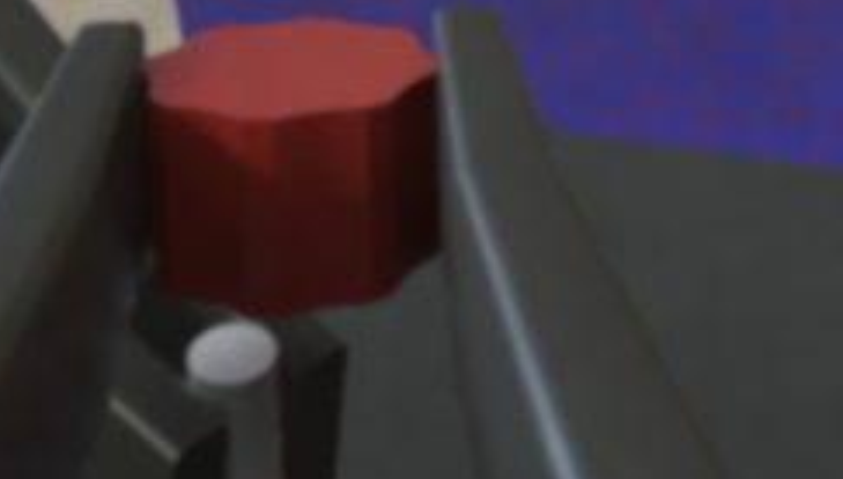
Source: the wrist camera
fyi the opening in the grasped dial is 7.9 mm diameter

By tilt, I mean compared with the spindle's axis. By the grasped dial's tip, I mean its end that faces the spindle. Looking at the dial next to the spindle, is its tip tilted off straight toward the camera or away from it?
Its tip is tilted off toward the camera.
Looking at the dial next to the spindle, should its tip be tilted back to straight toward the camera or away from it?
Its tip should be tilted back away from the camera.
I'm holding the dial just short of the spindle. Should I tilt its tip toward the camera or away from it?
Away from the camera.
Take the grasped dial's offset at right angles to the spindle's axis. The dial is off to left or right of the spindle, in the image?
Right
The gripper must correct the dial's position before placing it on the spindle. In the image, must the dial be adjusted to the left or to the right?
To the left
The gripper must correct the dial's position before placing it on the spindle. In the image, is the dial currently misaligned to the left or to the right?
To the right
